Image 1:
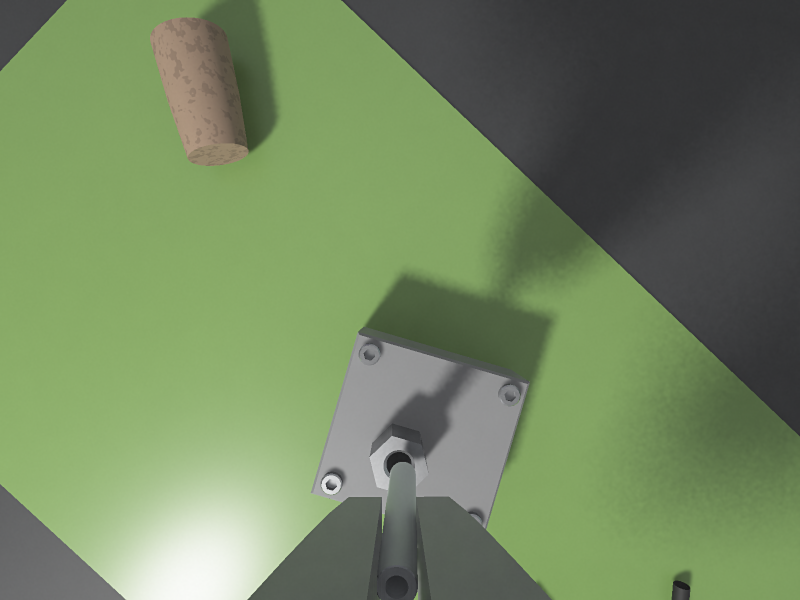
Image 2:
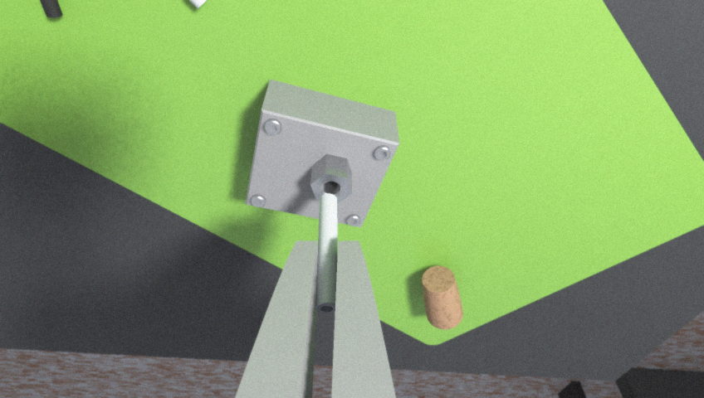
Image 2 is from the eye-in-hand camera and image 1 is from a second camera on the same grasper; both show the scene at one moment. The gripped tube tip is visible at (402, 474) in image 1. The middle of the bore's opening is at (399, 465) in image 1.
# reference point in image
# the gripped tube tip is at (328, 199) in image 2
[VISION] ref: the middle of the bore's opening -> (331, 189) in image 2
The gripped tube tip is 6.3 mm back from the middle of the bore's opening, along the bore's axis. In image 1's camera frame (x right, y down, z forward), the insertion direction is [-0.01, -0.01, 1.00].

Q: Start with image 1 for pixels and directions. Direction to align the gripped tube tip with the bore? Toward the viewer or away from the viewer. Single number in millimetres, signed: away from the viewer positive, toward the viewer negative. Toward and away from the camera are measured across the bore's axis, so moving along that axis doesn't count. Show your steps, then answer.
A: Image 1: tip at (402, 474), bore at (399, 465)
Image 2: tip at (328, 199), bore at (331, 189)
Let g be the gap along the axis, d the offset away from image 1's camera, and s the offset to the right in image 1
s ≈ 1.0 mm
In image 1 it looks 2.3 mm out along the axis: 0.35 g + 0.94 d - 0.01 s = 2.3
In image 2 it looks 4.2 mm out along the axis: 0.67 g - 0.74 d + 0.06 s = 4.2
Solving: g = 6.3 mm, d = 0.1 mm
So: -0.1
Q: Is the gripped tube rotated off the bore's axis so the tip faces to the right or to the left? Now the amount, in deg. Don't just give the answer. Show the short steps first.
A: Tip at (402, 474)
30 mm back along its center line: (399, 530)
If it were straight, that would be at (404, 532)
The difference has a component of 4.5 px to the left
At about 4.92 px/mm, that's 4.5 / 4.92 = 0.9 mm
Its tail end leans asin(0.9 / 30) = 2° that way, so its tip points to the right
So: 2° right
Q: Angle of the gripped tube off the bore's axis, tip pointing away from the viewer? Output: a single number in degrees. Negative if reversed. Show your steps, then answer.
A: Tip at (402, 474)
30 mm back along its center line: (399, 530)
If it were straight, that would be at (404, 532)
The difference has a component of 2.5 px toward the viewer
At about 4.9 px/mm, that's 2.5 / 4.9 = 0.5 mm
Its tail end leans asin(0.5 / 30) = 1° that way, so its tip points away from the viewer
So: 1
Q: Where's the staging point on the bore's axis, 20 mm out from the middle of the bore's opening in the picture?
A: (399, 497)
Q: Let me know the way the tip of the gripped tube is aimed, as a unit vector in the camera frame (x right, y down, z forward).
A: [0.02, 0.01, 1.00]
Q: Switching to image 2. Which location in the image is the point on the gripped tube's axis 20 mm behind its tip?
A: (327, 239)
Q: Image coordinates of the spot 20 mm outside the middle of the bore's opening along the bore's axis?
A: (329, 225)
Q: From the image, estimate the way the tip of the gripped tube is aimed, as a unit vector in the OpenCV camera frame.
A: [-0.03, -0.70, 0.71]
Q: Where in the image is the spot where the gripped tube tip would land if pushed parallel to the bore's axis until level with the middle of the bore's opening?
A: (328, 189)
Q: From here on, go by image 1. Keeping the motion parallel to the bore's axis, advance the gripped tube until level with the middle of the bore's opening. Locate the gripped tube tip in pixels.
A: (402, 466)
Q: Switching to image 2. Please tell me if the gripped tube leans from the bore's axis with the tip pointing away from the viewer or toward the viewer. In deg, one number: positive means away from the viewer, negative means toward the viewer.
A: -1
